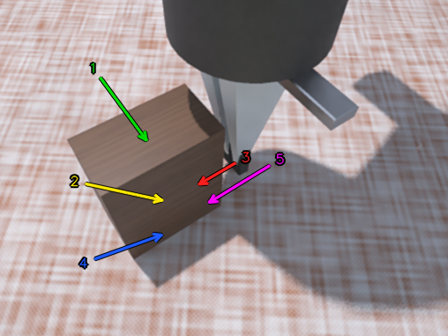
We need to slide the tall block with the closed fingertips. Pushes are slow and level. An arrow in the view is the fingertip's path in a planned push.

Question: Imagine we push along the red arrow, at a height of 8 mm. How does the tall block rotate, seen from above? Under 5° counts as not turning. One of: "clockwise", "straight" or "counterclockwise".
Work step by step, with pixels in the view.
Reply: The push goes from (234, 163) to (199, 183).
In the view, it goes mostly left.
The center of mass is at (157, 178). Projected to the push's height, it's at (163, 204).
The push's line passes through the center of mass.
Pushing left, through the center of mass, slides it with almost no turn.
Answer: straight
